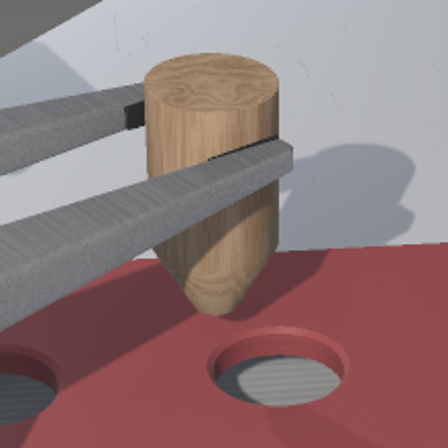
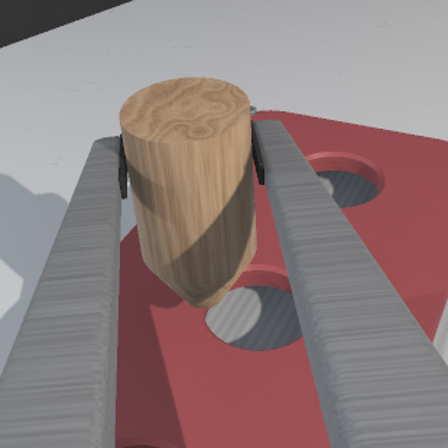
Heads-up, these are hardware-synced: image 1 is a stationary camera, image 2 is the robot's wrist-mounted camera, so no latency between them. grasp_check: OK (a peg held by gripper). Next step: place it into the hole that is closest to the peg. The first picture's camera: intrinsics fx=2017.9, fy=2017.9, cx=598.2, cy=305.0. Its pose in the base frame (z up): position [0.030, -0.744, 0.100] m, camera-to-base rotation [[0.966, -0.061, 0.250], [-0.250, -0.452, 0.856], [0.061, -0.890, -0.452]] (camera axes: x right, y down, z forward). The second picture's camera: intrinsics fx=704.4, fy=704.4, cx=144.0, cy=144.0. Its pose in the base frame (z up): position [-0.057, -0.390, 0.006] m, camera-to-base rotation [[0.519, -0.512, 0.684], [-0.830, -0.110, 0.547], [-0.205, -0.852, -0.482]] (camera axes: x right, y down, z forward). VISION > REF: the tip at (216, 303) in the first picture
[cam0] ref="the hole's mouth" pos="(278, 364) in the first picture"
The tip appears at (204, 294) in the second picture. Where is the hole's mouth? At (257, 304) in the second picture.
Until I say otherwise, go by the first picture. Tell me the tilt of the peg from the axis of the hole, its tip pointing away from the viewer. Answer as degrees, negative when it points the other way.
0

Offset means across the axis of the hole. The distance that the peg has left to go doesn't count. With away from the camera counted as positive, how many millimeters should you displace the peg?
-8 mm

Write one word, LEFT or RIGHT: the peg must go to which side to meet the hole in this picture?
RIGHT

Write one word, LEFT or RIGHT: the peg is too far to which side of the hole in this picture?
LEFT

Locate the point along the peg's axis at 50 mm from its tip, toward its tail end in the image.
(212, 119)

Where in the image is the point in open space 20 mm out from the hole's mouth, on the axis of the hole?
(278, 295)

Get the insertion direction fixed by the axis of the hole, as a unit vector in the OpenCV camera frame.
[-0.09, 0.84, 0.53]

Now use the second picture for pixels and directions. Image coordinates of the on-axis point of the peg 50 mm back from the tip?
(187, 142)

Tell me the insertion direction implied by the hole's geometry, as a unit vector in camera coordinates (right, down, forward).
[0.12, 0.84, 0.53]

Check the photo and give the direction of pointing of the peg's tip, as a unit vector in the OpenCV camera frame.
[0.12, 0.84, 0.53]

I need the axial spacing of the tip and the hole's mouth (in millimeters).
13 mm

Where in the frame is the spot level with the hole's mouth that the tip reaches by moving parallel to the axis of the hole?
(207, 327)

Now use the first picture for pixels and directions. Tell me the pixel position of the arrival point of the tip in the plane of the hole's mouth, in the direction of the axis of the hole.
(216, 348)

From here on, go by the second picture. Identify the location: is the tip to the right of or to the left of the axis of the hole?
Left

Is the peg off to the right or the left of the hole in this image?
The left
